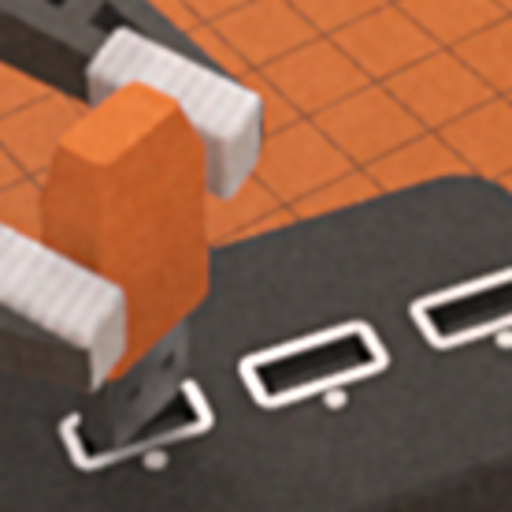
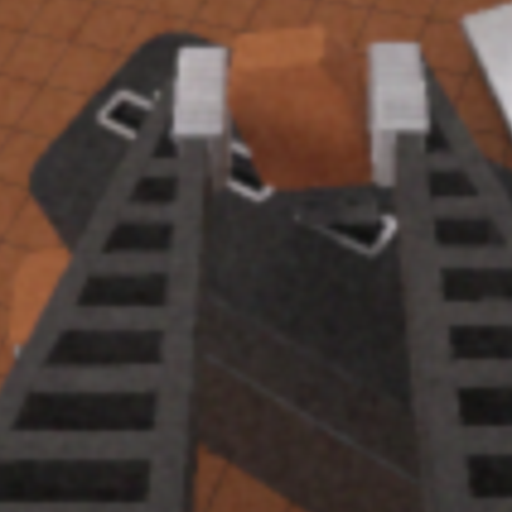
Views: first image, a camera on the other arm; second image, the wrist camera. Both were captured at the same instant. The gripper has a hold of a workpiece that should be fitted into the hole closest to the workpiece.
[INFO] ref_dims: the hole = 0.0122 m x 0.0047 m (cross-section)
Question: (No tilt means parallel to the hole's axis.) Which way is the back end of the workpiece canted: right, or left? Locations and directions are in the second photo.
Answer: It's canted left.
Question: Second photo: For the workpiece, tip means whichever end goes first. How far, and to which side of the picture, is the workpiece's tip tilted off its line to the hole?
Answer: 2.8° to the right
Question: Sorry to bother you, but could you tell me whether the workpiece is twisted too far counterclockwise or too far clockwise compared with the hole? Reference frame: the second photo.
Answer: Counterclockwise
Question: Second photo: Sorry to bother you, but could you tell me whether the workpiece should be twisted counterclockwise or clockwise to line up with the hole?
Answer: Clockwise
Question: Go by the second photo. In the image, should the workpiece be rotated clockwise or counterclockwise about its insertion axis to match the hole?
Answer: clockwise
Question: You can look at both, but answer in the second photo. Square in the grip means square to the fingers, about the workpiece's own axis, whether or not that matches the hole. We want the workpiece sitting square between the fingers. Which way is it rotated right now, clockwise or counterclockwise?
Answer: Right now it's rotated clockwise, by 5.2°.
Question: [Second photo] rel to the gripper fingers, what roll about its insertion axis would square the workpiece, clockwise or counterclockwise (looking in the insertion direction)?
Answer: counterclockwise
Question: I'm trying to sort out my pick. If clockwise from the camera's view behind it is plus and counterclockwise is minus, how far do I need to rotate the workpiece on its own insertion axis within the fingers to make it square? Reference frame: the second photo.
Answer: -5.2°
